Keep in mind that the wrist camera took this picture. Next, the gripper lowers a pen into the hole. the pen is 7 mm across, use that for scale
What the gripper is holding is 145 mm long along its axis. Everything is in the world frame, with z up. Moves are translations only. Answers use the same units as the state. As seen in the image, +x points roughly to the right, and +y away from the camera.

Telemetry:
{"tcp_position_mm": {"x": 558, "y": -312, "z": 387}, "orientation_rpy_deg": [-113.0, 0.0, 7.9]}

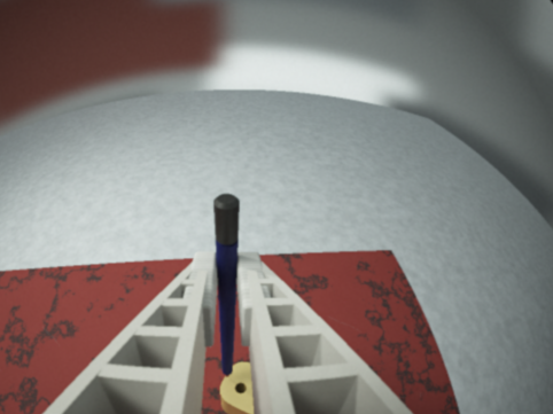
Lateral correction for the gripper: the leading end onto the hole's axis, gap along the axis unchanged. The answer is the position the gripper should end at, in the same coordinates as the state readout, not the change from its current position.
{"x": 568, "y": -318, "z": 387}

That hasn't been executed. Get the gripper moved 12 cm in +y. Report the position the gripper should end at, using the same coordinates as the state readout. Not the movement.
{"x": 558, "y": -192, "z": 387}
